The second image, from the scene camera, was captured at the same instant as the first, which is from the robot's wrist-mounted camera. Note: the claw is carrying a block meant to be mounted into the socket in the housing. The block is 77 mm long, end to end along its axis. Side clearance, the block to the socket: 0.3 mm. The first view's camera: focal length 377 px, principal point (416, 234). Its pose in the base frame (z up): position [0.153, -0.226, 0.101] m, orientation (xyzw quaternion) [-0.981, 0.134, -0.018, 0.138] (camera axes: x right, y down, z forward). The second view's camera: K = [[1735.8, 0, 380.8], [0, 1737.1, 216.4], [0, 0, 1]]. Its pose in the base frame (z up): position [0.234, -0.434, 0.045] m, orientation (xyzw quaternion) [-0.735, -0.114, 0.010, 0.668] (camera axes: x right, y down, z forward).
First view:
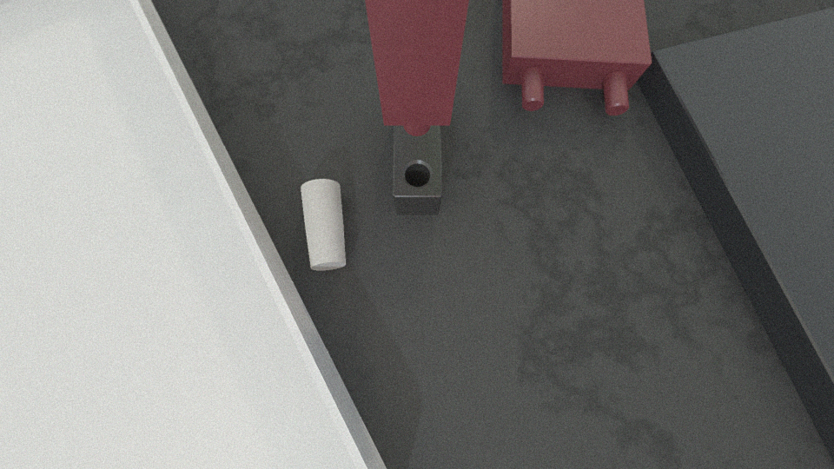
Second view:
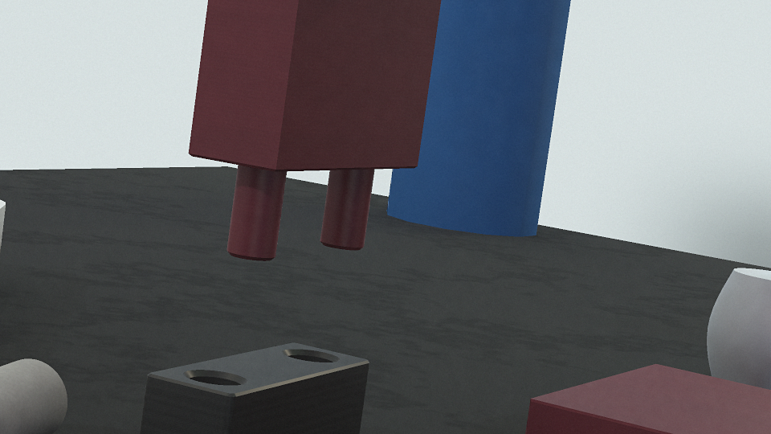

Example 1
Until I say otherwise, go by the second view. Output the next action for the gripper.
Move the block 2.9 mm to the left and 5.6 mm nearer to the camera. Then slide it straight in.
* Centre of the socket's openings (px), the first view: (417, 131)
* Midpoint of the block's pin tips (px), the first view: (417, 78)
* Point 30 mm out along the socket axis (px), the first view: (417, 69)
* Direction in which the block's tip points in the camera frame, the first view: [0.00, 0.28, 0.96]
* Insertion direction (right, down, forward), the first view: [0.00, 0.28, 0.96]
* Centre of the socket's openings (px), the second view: (265, 366)
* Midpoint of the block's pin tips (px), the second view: (298, 251)
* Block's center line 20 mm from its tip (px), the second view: (314, 132)
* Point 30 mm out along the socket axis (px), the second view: (289, 185)
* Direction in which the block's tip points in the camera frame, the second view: [-0.14, 0.98, 0.11]
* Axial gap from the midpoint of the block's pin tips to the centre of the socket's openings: 18.8 mm
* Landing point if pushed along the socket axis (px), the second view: (283, 361)
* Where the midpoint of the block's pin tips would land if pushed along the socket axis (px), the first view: (417, 114)
